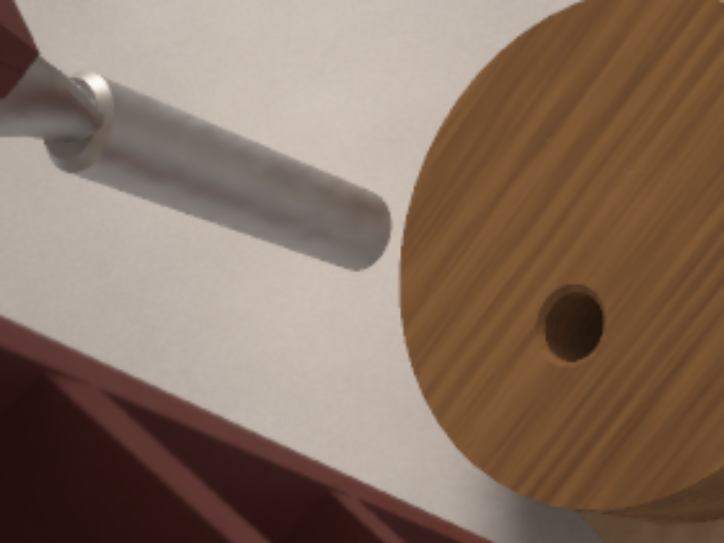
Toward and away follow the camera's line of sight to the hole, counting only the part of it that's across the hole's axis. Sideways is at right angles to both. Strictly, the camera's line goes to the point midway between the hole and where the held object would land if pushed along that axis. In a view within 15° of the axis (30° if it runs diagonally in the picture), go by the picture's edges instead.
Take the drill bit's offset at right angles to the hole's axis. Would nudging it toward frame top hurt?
Yes
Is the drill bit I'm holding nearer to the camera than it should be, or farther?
It's farther than it should be.
